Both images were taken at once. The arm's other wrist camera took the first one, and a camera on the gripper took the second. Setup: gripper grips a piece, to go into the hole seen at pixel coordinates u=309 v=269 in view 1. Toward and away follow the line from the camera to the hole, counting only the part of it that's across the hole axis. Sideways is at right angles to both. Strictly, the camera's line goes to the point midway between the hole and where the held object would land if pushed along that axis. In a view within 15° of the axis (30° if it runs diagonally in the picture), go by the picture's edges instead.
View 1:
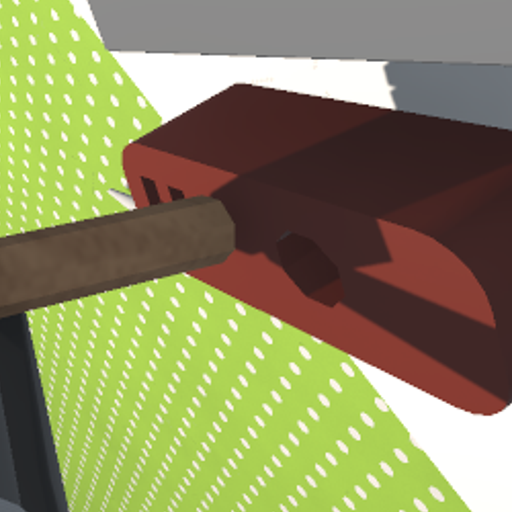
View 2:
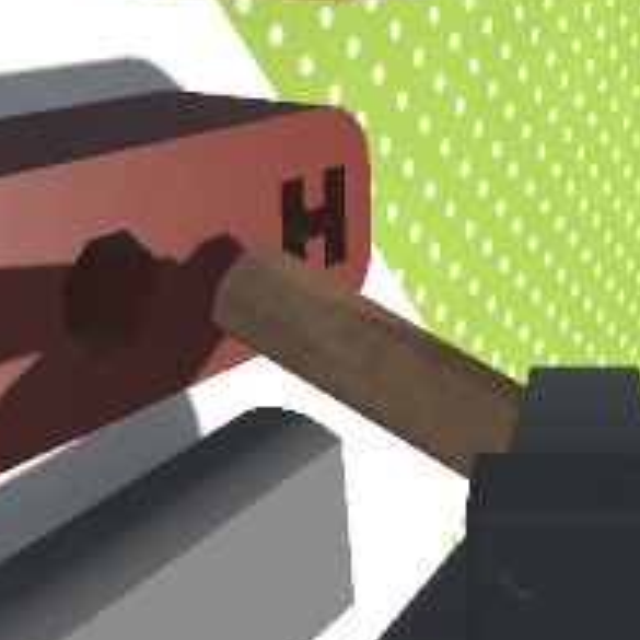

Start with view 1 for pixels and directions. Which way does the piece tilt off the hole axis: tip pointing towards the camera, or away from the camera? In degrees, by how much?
11 degrees away

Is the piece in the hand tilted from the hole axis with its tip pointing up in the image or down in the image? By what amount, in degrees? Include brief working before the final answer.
Tip at (212, 228)
30 mm back along its center line: (81, 258)
If it were straight, that would be at (90, 305)
The difference has a component of 42.6 px up in the image
At about 5.62 px/mm, that's 42.6 / 5.62 = 7.6 mm
Its tail end leans asin(7.6 / 30) = 15° that way, so its tip points down in the image
So: 15 degrees down

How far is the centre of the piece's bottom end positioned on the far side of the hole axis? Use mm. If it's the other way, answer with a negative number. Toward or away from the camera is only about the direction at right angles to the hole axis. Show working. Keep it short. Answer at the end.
View 1: tip at (212, 228), hole at (309, 269)
View 2: tip at (247, 287), hole at (111, 292)
Let g be the gap along the axis, d the offset away from view 1's camera, and s the offset downward in view 1
s ≈ -15.3 mm
In view 1 it looks 9.7 mm out along the axis: 0.86 g + 0.52 d + 0.03 s = 9.7
In view 2 it looks -4.1 mm across the axis (down is positive): -0.87 d - 0.5 s = -4.1
Solving: g = 3.6 mm, d = 13.5 mm
So: 13.5

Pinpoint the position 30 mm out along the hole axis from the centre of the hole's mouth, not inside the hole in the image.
(179, 356)

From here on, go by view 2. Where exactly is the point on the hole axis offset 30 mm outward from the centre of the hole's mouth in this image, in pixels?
(313, 332)

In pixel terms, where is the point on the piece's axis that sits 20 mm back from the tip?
(366, 357)

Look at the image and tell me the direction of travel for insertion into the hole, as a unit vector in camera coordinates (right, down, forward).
[-0.89, -0.12, 0.45]

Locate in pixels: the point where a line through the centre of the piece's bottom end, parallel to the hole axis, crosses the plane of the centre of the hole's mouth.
(225, 283)

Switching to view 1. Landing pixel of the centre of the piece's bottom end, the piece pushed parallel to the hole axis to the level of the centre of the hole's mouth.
(226, 219)

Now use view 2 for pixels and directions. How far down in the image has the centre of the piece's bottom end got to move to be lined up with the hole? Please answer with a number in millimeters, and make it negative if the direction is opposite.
3.8

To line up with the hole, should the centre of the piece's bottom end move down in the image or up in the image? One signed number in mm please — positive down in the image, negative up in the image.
3.8
